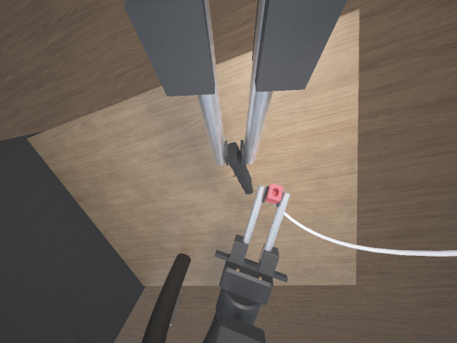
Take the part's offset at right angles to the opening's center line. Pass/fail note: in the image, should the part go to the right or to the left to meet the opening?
To the right
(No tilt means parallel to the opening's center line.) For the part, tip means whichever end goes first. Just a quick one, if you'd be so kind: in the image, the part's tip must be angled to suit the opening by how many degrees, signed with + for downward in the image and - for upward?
-11°
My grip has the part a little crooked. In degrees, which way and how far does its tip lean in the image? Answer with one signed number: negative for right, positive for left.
-16°
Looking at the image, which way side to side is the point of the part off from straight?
Right
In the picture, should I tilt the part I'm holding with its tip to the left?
Yes
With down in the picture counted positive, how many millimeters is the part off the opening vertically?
-2.2 mm
